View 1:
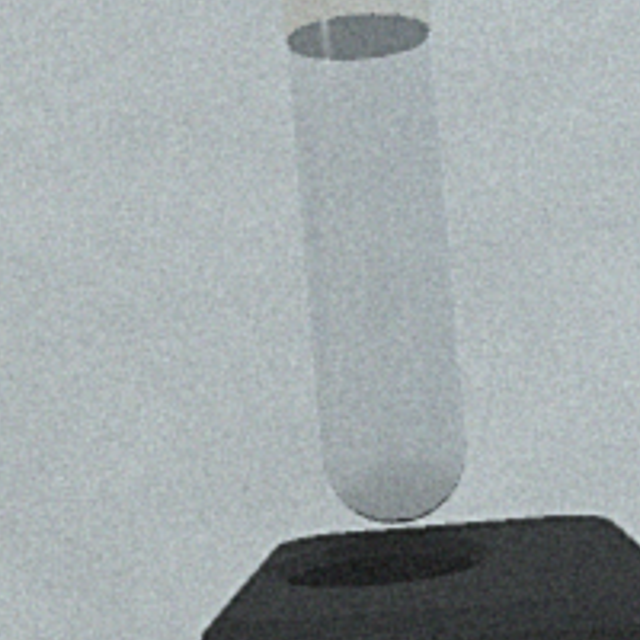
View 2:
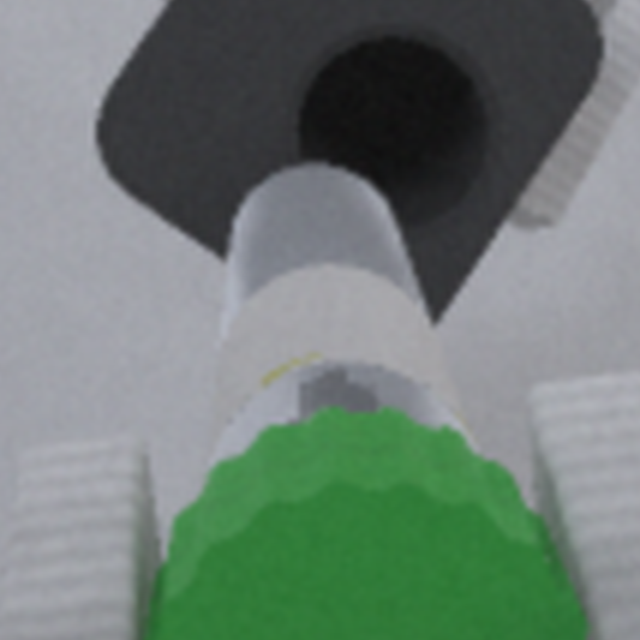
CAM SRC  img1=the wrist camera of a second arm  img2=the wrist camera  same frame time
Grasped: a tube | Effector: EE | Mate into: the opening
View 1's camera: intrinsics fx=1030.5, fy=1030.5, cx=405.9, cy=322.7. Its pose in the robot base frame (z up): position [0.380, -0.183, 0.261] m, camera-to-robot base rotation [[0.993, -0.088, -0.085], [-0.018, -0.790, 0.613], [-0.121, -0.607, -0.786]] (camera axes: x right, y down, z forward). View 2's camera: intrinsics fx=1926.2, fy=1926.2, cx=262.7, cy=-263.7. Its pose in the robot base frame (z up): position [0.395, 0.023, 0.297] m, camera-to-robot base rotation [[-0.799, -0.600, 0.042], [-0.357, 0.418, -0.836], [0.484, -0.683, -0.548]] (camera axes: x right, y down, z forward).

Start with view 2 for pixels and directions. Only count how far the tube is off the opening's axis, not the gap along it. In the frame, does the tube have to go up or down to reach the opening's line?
It has to go up in the frame.
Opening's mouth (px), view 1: (382, 560)
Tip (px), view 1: (399, 521)
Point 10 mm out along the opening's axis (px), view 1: (374, 464)
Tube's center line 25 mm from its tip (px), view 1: (381, 310)
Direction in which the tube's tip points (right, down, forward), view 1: [0.09, 1.00, -0.03]
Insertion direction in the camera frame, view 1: [0.09, 1.00, -0.03]
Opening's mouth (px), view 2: (393, 134)
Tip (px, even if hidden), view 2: (313, 235)
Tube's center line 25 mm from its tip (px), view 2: (319, 287)
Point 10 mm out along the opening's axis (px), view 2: (400, 148)
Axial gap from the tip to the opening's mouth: 2 mm
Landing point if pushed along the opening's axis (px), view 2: (312, 232)
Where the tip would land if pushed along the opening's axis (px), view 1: (401, 536)
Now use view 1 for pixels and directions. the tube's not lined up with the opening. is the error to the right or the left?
to the right
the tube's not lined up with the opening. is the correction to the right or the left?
to the left
